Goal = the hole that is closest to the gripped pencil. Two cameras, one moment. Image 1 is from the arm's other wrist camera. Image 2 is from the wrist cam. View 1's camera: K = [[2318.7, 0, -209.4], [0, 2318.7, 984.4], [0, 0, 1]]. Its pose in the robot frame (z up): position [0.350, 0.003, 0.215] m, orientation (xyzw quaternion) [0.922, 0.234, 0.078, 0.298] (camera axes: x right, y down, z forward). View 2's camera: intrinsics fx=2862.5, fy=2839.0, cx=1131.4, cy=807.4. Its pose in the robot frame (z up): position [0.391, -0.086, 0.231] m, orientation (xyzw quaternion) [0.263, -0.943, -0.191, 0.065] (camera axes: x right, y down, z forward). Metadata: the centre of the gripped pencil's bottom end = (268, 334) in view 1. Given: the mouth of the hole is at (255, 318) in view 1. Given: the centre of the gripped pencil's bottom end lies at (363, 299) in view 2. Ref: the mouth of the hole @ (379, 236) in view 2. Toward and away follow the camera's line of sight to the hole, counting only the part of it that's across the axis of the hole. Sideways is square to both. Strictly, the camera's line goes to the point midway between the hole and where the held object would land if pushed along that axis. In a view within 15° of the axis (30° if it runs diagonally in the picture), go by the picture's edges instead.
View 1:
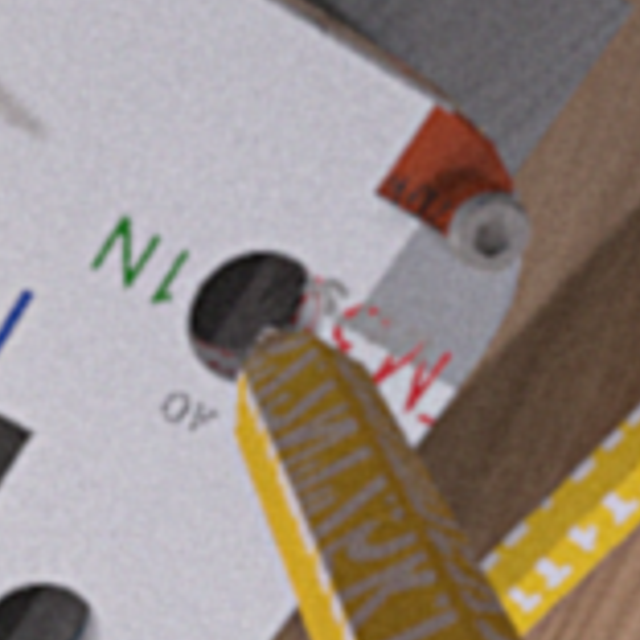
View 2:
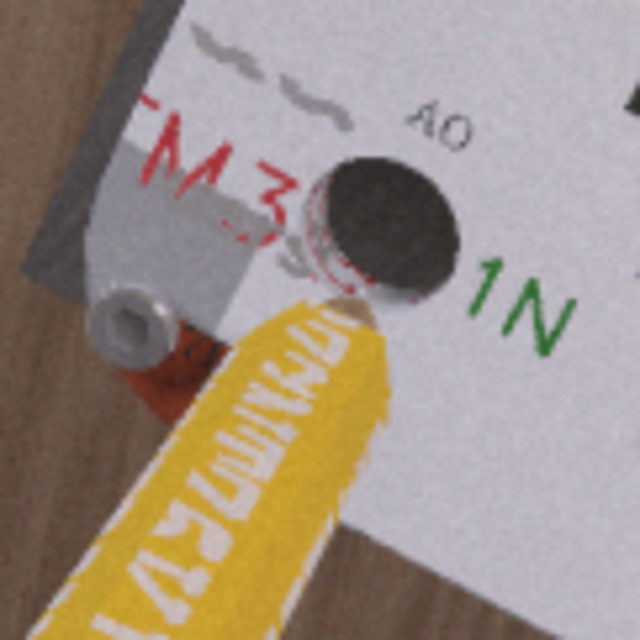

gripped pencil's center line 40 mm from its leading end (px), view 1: (372, 555)
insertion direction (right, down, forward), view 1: [0.00, -0.59, 0.81]
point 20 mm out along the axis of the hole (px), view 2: (300, 311)
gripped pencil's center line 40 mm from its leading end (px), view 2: (210, 551)
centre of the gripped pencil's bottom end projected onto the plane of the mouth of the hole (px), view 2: (393, 268)
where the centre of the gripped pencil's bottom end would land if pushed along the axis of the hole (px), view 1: (247, 291)
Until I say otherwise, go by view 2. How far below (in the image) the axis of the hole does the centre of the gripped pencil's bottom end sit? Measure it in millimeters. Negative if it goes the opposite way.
+2
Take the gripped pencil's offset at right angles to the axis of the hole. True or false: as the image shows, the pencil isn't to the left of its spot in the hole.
True
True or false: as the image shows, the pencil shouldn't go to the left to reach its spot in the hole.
False
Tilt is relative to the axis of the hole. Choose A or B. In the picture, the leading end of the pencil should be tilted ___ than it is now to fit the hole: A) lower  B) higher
A
